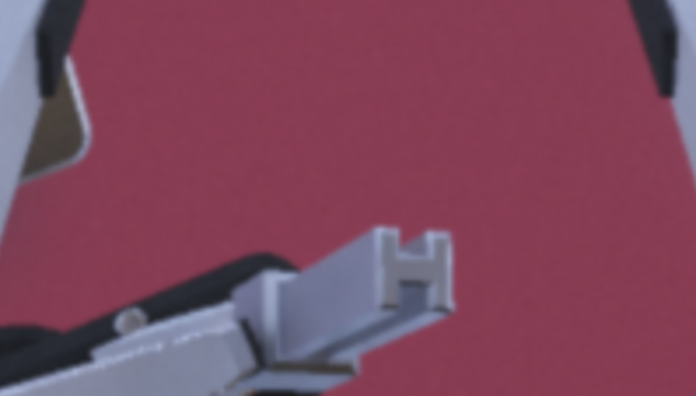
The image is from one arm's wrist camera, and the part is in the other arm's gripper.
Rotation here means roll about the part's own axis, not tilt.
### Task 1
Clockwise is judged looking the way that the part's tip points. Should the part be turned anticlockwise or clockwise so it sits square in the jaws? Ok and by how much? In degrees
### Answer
25 degrees clockwise

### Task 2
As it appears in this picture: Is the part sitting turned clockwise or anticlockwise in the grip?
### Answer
clockwise
